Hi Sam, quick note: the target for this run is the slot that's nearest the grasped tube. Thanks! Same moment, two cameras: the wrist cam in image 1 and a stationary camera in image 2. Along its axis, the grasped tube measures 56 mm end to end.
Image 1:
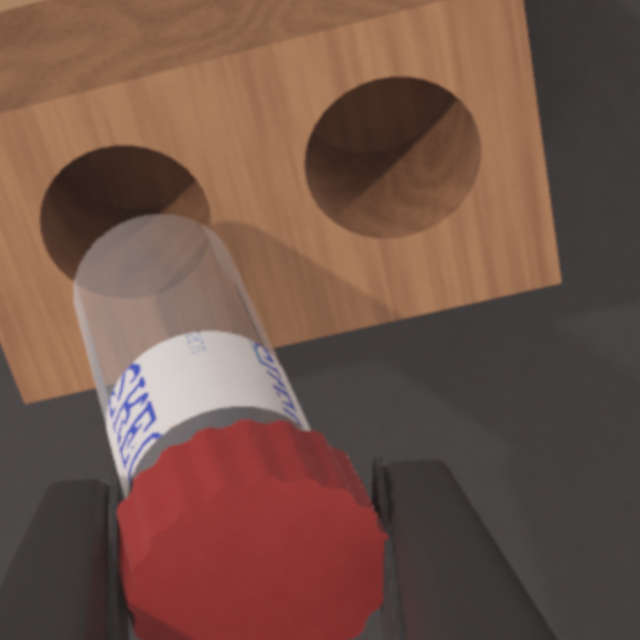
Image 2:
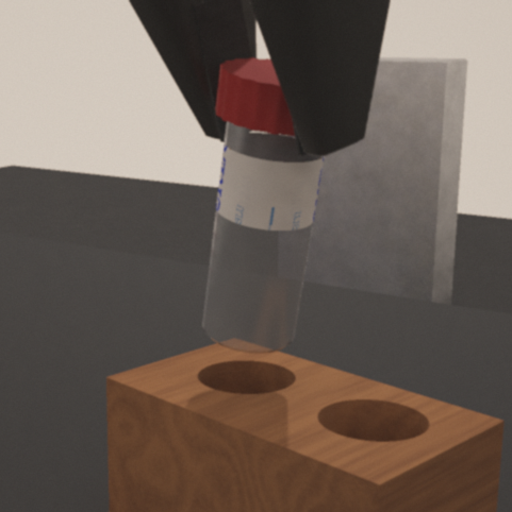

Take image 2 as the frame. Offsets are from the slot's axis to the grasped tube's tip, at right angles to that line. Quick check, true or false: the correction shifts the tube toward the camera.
False

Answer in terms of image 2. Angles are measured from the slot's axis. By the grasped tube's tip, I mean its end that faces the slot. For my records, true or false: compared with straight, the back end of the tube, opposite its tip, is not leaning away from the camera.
True

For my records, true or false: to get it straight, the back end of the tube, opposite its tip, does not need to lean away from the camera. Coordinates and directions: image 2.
False

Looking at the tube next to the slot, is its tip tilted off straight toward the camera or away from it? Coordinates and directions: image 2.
Its tip is tilted off away from the camera.

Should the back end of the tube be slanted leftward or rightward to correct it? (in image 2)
It should be slanted leftward.

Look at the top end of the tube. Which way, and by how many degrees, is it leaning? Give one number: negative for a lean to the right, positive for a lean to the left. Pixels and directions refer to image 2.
-6°

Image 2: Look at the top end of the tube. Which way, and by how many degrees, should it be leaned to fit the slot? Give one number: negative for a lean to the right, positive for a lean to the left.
+6°
